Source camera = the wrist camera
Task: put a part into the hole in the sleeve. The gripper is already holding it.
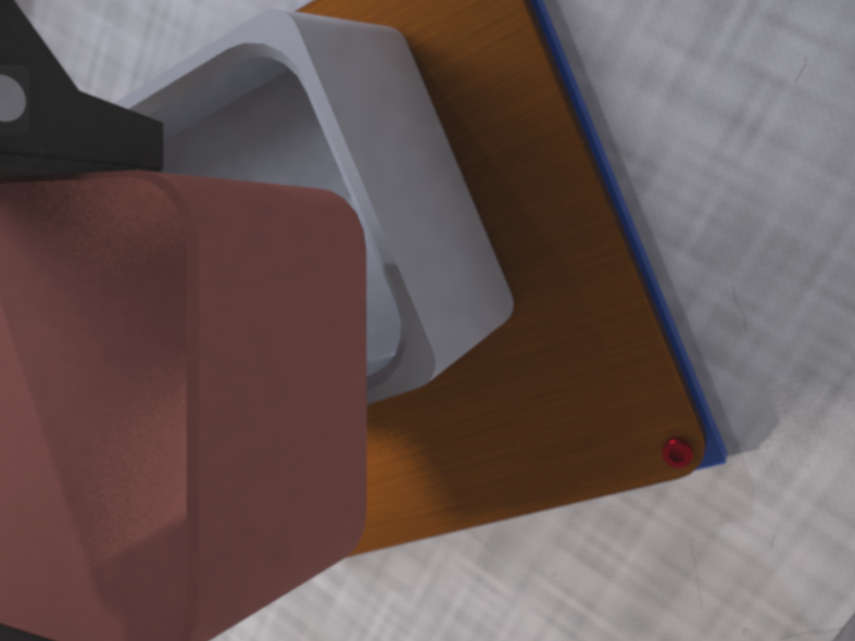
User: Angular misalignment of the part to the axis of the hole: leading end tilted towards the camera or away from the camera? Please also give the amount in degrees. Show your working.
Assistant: If it were straight, the part would be seen about 44° from end-on
It's seen about 45° from end-on
Its rear end leans 45 - 44 = 1° away from the camera, so its leading end points towards the camera
=> towards, 1 degree
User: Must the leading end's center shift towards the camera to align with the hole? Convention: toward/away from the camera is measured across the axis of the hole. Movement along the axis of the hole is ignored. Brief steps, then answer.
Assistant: Leading end at [223, 366], hole at [218, 258]
Gap along the axis ≈ 11.9 mm
Pushed straight in, it lands at [270, 343]
Its miss has a component of 17.4 px towards the camera
Scale that way ≈ 4.68 px/mm
Offset = 17.4 / 4.68 = 3.7 mm
=> no
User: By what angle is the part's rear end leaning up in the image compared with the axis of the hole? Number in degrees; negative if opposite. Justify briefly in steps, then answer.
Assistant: Leading end at [223, 366]
30 mm back along its center line: [37, 403]
If it were straight, that would be at [53, 448]
The difference has a component of 47.9 px up in the image
At about 8.34 px/mm, that's 47.9 / 8.34 = 5.7 mm
Its rear end leans asin(5.7 / 30) = 11° that way, so its leading end points down in the image
=> 11
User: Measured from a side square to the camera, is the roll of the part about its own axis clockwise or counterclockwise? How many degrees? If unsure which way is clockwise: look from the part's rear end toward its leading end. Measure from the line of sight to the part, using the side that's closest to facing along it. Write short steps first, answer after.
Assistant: Across its leading end, its midline runs from [223, 536] to [223, 196]
Square to the camera, that would run from [250, 538] to [196, 201]
So it's rolled about 12° clockwise
=> clockwise, 12 degrees
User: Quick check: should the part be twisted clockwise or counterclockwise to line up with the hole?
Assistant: counterclockwise
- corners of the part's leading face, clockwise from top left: [105, 200], [365, 192], [365, 566], [105, 512]
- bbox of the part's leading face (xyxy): [105, 192, 365, 566]
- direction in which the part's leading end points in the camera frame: [0.42, 0.00, 0.91]
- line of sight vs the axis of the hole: 42 degrees
